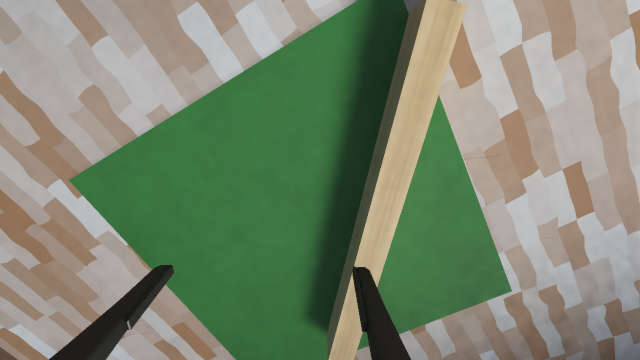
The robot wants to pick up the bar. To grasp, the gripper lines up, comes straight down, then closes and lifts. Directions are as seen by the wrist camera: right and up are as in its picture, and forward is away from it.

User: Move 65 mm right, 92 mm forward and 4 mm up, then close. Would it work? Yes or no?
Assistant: Yes

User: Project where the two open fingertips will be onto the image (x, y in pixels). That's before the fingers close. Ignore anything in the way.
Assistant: [329, 222] and [425, 223]

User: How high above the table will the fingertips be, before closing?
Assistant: 17 mm

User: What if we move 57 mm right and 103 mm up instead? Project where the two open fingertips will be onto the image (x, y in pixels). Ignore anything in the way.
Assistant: [318, 9] and [496, 11]

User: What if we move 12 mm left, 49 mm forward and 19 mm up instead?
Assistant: [199, 206] and [321, 208]

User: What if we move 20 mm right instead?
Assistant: [224, 268] and [403, 270]

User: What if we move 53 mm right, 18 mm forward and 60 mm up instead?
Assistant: [309, 126] and [461, 128]
